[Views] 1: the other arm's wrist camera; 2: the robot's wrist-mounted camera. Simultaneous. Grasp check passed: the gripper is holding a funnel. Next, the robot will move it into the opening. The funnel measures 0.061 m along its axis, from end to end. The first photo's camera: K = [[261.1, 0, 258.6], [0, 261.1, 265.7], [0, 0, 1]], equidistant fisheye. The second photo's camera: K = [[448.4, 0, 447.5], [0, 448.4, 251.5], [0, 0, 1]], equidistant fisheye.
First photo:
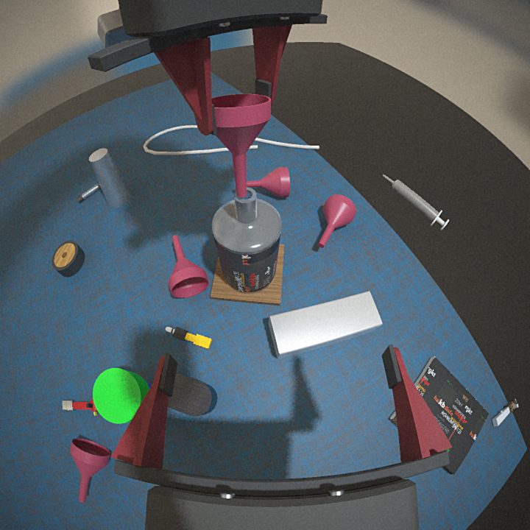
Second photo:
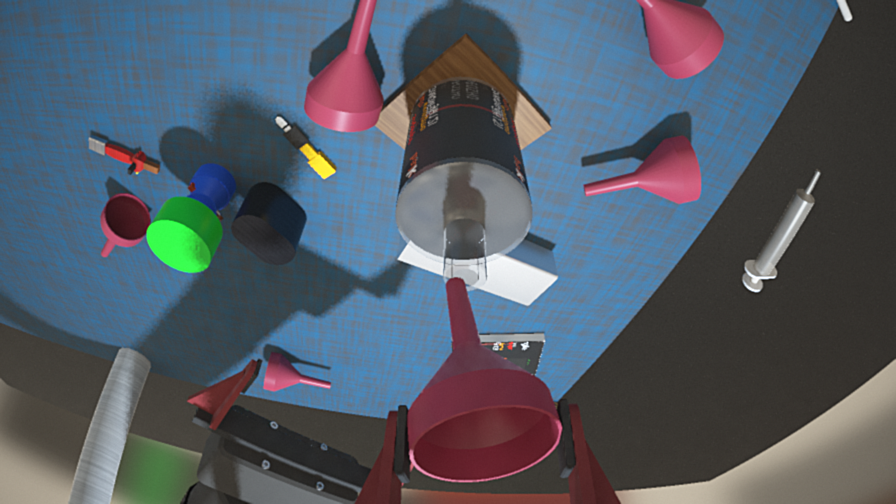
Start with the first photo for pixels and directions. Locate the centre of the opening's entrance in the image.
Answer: [245, 194]
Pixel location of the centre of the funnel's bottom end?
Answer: [241, 194]
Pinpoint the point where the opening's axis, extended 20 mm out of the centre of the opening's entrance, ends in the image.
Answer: [244, 171]
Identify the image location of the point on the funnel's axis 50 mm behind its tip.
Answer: [236, 119]
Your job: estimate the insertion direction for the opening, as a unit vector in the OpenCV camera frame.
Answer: [-0.01, 0.49, 0.87]
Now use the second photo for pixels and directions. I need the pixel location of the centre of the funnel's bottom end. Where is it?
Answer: [455, 284]
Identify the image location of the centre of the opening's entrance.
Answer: [465, 278]
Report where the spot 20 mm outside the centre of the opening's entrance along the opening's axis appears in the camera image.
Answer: [465, 327]
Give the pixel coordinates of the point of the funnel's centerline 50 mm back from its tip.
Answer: [479, 410]
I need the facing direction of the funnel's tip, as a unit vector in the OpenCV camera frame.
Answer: [-0.11, -0.58, 0.81]
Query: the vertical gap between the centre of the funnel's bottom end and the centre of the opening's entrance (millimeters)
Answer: 2.6 mm
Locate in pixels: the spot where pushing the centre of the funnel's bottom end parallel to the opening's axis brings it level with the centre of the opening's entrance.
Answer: [455, 278]
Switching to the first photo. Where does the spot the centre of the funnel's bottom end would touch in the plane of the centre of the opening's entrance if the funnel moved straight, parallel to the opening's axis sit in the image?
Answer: [241, 197]
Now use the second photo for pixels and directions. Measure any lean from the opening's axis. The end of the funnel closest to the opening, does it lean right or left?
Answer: It leans left.
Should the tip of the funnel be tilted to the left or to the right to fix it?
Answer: The tip should be tilted to the right.
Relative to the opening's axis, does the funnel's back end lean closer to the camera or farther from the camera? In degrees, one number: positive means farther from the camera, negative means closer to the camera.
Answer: -10
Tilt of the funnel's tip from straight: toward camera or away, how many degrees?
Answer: Away, 10°
